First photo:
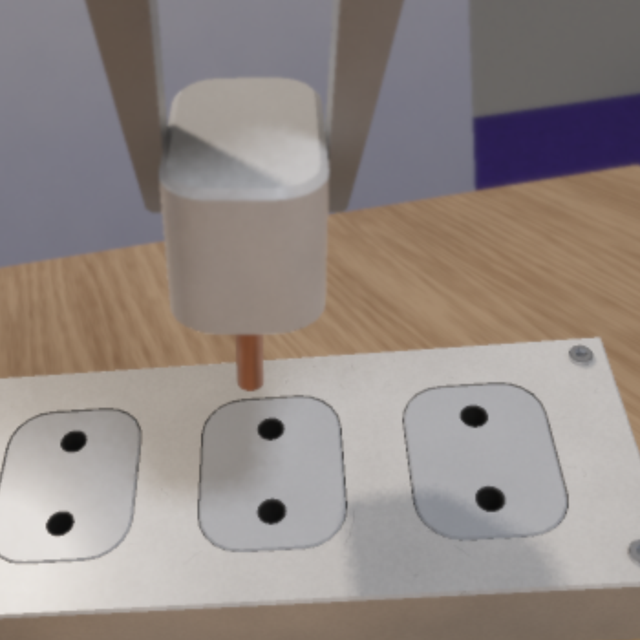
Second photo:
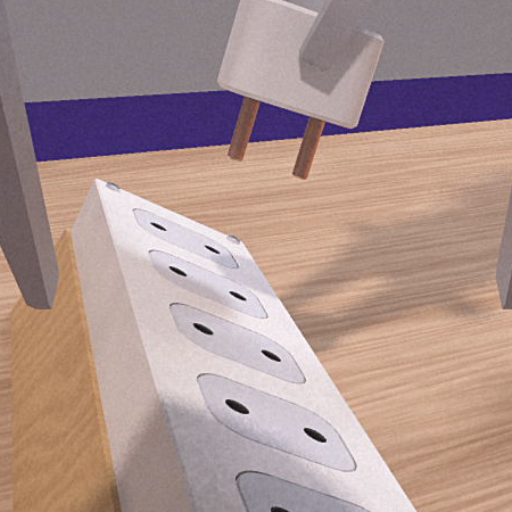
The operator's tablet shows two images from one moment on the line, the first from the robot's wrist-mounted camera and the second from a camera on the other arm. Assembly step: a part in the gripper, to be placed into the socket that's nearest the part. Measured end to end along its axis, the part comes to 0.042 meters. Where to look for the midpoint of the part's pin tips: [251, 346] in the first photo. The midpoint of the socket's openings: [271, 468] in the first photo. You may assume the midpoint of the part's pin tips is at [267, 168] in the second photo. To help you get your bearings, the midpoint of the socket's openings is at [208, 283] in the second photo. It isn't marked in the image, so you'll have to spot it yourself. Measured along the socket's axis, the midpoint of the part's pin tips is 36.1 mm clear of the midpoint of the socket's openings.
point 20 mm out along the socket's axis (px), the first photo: [260, 405]
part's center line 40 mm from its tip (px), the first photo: [245, 138]
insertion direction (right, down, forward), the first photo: [0.11, 0.73, 0.67]
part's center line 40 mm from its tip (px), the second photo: [312, 21]
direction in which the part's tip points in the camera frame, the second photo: [-0.30, 0.92, 0.24]
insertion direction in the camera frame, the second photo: [-0.46, 0.85, 0.25]
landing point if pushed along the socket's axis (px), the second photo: [208, 283]
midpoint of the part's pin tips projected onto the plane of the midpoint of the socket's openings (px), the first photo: [271, 468]
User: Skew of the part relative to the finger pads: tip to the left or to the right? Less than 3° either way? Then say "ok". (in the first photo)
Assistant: ok
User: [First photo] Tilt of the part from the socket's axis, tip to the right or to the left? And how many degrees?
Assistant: left, 6°
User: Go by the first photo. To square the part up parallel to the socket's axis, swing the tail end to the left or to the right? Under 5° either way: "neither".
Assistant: left
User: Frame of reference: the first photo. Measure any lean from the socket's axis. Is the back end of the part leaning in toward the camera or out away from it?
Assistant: away
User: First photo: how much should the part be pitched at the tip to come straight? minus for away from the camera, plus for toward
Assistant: -8°
